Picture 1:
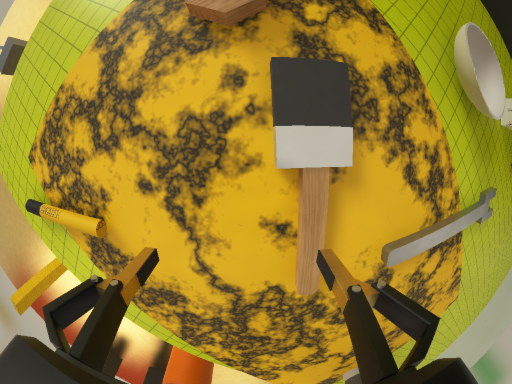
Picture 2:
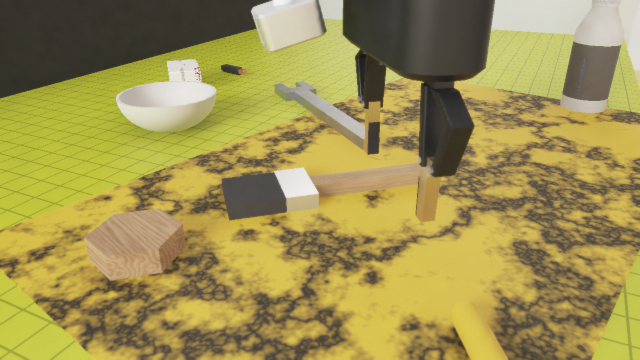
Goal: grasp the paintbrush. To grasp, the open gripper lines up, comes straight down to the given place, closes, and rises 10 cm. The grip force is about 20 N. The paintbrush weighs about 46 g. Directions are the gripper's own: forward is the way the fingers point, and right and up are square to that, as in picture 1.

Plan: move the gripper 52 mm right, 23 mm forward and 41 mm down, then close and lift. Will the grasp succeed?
Yes

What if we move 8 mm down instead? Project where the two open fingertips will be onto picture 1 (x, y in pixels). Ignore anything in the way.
(160, 263) and (315, 265)

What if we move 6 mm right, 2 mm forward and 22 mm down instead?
(173, 279) and (319, 279)

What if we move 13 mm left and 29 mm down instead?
(151, 284) and (292, 290)

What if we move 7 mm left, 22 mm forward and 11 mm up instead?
(158, 225) and (300, 227)
